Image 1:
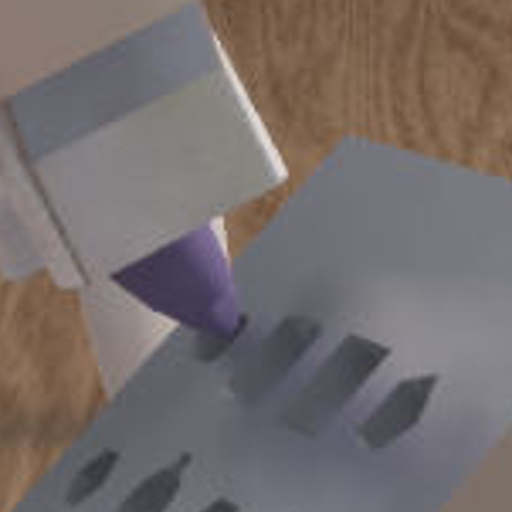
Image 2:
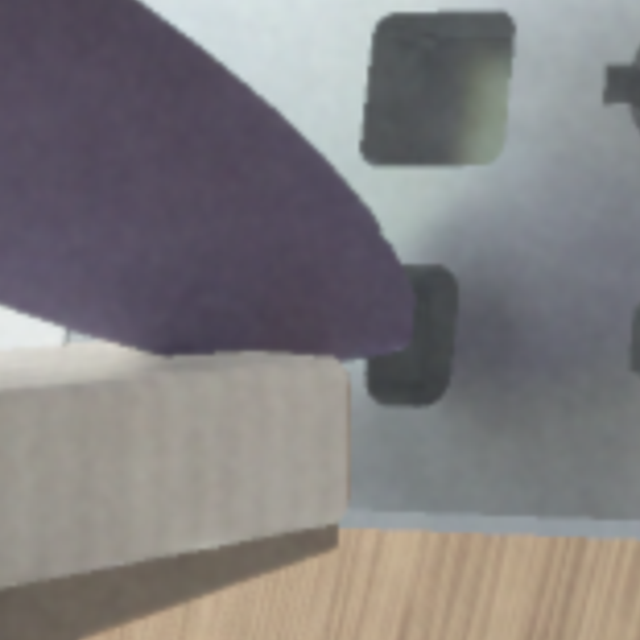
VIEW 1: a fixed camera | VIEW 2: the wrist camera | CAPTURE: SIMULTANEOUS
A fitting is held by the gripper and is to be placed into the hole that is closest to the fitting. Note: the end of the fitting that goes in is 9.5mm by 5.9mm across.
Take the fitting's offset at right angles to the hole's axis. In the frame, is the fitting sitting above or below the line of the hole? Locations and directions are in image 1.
Above

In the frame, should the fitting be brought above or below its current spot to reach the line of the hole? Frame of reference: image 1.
Below

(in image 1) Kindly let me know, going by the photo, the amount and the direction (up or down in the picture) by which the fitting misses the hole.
Up, 1.1 mm

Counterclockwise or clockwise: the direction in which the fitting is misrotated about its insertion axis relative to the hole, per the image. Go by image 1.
counterclockwise

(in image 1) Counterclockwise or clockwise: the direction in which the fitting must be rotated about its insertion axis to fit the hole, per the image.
clockwise

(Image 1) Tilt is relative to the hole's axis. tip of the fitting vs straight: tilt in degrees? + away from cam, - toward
+14°

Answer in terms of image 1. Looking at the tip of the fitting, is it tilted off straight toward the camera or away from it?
Away

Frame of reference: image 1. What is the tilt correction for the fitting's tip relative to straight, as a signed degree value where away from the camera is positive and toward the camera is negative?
-14°

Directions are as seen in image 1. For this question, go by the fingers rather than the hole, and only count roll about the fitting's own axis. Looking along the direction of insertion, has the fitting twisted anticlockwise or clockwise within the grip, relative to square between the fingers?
anticlockwise

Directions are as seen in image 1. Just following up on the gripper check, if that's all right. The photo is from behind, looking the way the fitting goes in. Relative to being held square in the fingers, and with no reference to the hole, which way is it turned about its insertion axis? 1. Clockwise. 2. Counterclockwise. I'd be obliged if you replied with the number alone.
2

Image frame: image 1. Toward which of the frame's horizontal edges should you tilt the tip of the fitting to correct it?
Toward the top edge

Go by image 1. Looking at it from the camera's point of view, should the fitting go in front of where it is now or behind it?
behind

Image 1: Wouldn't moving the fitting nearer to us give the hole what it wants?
No
